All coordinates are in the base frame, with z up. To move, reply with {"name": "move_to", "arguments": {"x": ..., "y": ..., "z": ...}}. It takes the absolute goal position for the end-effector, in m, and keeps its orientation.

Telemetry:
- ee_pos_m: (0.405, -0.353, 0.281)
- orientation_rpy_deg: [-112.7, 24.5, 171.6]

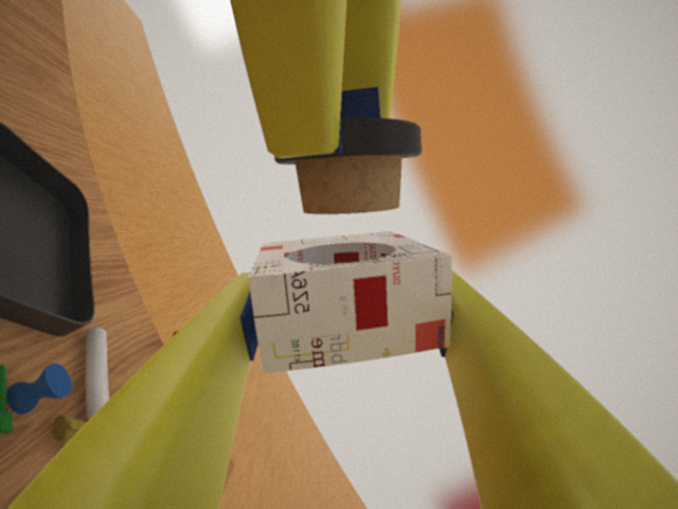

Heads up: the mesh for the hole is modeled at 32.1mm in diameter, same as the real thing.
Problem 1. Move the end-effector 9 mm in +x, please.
{"name": "move_to", "arguments": {"x": 0.414, "y": -0.353, "z": 0.281}}
